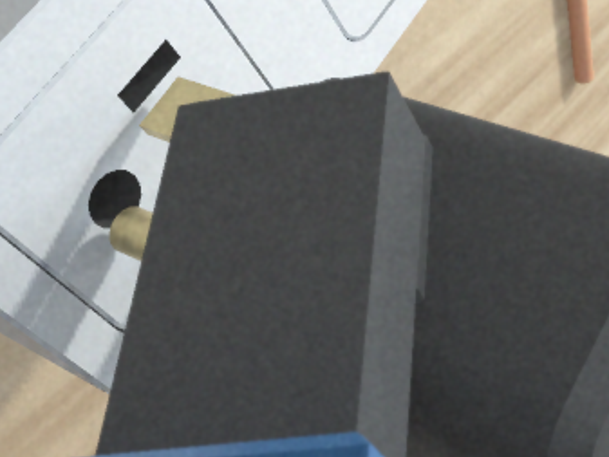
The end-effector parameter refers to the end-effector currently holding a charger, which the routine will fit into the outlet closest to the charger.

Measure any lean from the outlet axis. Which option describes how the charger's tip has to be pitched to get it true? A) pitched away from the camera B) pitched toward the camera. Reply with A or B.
A
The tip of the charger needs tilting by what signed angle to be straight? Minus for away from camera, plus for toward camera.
-4°
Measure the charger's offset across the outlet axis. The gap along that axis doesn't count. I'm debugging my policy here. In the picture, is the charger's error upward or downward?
Downward
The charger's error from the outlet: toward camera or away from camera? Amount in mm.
Away from camera, 0.9 mm.
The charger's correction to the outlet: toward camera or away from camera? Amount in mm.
Toward camera, 0.9 mm.
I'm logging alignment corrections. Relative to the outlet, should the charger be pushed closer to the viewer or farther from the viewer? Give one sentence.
It should be pushed closer to the viewer.
